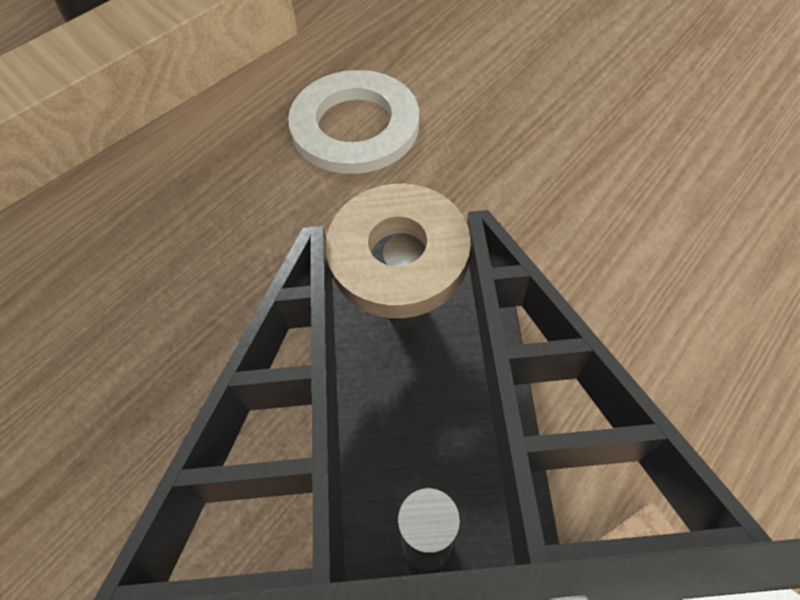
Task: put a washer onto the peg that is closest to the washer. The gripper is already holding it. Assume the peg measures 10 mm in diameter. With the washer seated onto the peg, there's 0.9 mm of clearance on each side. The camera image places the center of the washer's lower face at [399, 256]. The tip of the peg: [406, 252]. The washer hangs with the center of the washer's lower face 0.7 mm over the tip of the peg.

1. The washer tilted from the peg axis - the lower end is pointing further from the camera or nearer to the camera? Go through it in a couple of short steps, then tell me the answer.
If it were straight, the washer would be seen about 34° from end-on
It's seen about 32° from end-on
Its top leans 34 - 32 = 2° nearer to the camera, so its lower end points further from the camera
Final answer: further
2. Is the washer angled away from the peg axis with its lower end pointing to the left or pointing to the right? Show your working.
Lower end at [399, 256]
10 mm back along its center line: [396, 228]
If it were straight, that would be at [397, 227]
The difference has a component of 1.4 px to the left
At about 5.23 px/mm, that's 1.4 / 5.23 = 0.3 mm
Its top leans asin(0.3 / 10) = 2° that way, so its lower end points to the right
Final answer: right
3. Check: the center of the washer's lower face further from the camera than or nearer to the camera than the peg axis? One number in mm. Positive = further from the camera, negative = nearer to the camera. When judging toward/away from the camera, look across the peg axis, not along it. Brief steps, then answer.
Lower end at [399, 256], peg at [406, 252]
Gap along the axis ≈ 0.7 mm
Pushed straight on, it lands at [399, 258]
Its miss has a component of 5.8 px nearer to the camera
Scale that way ≈ 4.0 px/mm
Offset = 5.8 / 4.0 = 1.4 mm
Final answer: -1.4
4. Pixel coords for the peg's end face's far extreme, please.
[406, 233]
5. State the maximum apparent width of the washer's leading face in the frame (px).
138 px
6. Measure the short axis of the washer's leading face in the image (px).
117 px
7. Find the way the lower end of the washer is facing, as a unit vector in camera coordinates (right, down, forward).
[0.05, 0.47, 0.88]
